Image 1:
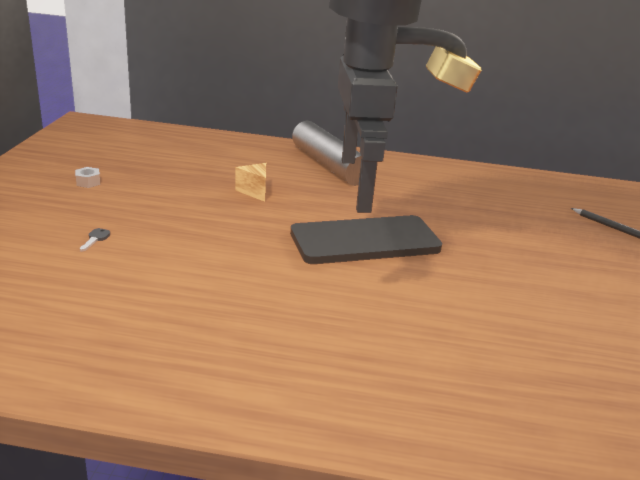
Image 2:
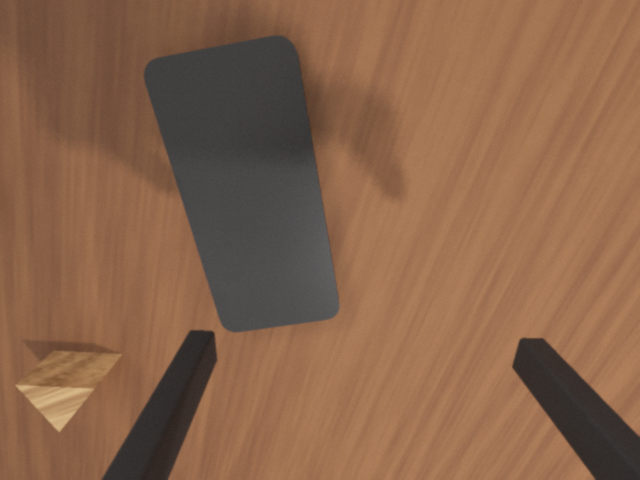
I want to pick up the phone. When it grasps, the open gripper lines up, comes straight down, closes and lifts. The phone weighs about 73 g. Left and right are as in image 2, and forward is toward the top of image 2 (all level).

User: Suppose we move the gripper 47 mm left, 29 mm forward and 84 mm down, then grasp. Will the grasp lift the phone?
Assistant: Yes.
